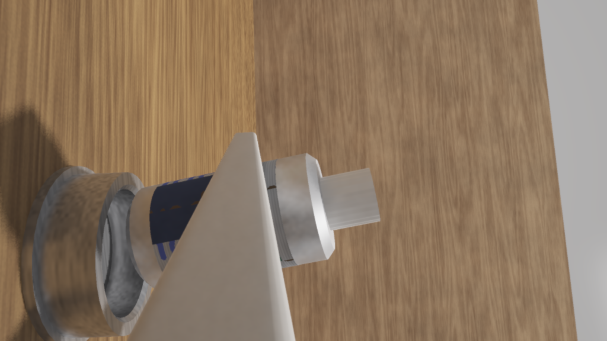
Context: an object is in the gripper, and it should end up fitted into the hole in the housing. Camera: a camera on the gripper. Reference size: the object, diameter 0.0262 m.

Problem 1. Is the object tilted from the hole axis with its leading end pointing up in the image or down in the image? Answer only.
down
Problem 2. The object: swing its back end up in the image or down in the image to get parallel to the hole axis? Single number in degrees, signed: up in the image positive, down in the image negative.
-9
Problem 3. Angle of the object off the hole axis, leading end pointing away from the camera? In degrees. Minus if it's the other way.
8
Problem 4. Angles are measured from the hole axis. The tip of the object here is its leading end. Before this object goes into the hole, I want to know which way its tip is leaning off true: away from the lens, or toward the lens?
Away from the lens
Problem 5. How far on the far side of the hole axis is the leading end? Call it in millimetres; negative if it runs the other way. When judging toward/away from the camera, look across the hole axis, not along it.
0
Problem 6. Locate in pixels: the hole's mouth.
[130, 251]
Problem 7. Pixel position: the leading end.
[148, 239]
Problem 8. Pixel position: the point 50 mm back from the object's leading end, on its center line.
[342, 200]
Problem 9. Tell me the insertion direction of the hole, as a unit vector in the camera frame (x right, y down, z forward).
[-1.00, 0.04, -0.01]
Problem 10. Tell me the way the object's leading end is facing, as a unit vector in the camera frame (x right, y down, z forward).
[-0.97, 0.20, 0.10]
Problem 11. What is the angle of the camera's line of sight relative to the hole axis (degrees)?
70°
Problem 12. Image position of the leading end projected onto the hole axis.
[148, 251]
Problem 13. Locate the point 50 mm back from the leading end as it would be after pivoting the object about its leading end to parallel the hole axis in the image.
[345, 231]
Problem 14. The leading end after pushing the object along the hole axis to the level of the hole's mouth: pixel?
[131, 239]
